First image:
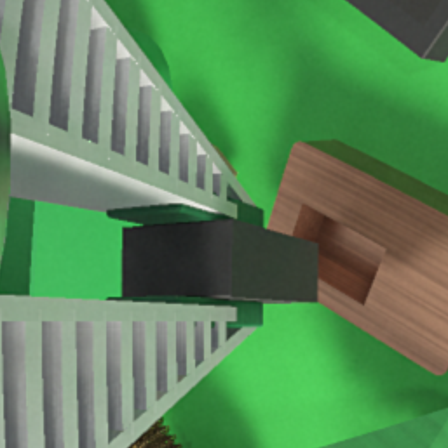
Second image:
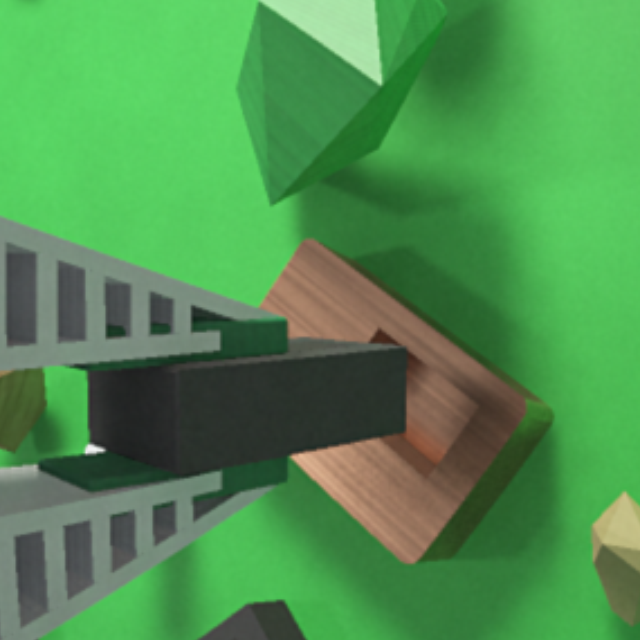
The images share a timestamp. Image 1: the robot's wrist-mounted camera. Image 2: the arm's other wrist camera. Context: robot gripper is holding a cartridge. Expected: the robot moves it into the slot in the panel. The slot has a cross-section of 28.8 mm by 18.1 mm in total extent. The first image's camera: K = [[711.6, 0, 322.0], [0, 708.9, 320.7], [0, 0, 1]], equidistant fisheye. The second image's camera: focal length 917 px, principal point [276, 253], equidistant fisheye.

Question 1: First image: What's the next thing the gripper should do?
Tilt the cartridge's rear end 10.8 degrees toward the bottom of the picture and 17.0 degrees away from the viewer, pivoting on its tip. Twist it 29.1 degrees clockwise, as seen from its rear end. Move the cartridge 2.9 mm toward the viewer. Then push it straight in.
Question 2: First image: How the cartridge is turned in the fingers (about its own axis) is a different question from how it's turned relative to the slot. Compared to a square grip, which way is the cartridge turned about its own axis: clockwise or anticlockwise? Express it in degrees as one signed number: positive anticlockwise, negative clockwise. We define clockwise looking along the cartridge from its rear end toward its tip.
0.0
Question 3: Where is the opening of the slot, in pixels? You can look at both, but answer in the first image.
[333, 253]
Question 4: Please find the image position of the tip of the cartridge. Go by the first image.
[271, 274]
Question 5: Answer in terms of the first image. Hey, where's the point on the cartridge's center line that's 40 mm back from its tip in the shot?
[191, 262]
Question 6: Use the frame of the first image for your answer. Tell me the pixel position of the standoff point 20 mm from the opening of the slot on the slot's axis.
[292, 267]
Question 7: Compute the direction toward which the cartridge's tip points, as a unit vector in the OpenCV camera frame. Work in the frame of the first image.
[0.34, 0.00, 0.94]
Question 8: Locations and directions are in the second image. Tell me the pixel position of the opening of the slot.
[402, 401]
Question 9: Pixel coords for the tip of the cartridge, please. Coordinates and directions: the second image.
[354, 382]
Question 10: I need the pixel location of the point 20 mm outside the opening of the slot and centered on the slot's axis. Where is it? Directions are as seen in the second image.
[354, 388]
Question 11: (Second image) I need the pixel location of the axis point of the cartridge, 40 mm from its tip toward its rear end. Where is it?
[169, 406]
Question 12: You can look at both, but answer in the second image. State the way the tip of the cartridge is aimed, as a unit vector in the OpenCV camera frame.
[0.75, 0.00, 0.66]
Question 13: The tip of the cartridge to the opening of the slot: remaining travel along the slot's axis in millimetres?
25.2 mm
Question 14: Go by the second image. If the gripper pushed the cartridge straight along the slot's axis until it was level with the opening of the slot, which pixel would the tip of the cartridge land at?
[414, 398]
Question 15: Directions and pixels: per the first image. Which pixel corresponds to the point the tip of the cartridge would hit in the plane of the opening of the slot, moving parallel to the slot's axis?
[325, 256]
